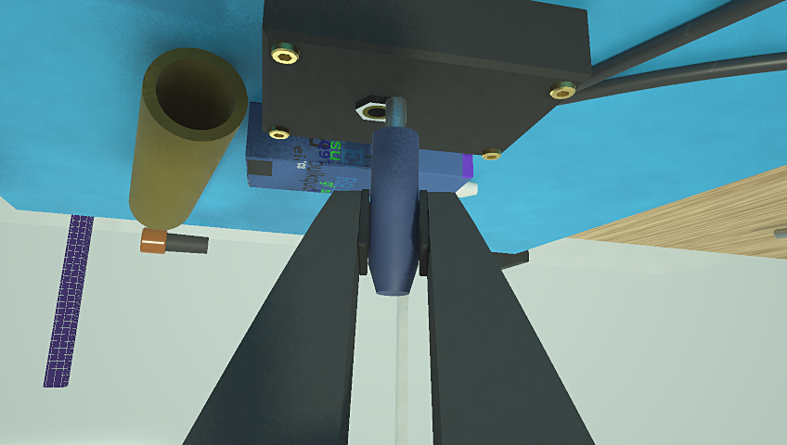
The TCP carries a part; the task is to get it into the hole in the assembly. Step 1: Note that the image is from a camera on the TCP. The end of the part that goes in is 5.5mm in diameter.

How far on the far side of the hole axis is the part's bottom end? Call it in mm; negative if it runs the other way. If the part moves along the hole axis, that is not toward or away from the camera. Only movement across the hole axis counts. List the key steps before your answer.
Tip at (396,99), hole at (377,112)
Gap along the axis ≈ 1.1 mm
Pushed straight in, it lands at (396,95)
Its miss has a component of 17.6 px toward the camera
Scale that way ≈ 1.64 px/mm
Offset = 17.6 / 1.64 = 10.7 mm
So: -10.7
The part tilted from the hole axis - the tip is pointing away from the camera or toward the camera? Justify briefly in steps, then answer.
If it were straight, the part would be seen about 63° from end-on
It's seen about 61° from end-on
Its tail end leans 63 - 61 = 2° toward the camera, so its tip points away from the camera
So: away
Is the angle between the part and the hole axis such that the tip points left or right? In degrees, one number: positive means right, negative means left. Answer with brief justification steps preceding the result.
Tip at (396,99)
50 mm back along its center line: (392,285)
If it were straight, that would be at (393,286)
The difference has a component of 0.5 px left
At about 4.13 px/mm, that's 0.5 / 4.13 = 0.1 mm
Its tail end leans asin(0.1 / 50) = 0° that way
So: 0
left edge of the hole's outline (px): (367,112)
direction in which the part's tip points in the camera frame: [0.02, -0.96, 0.29]
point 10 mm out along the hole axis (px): (377,145)
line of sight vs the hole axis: 65°
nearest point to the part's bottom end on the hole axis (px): (377,116)
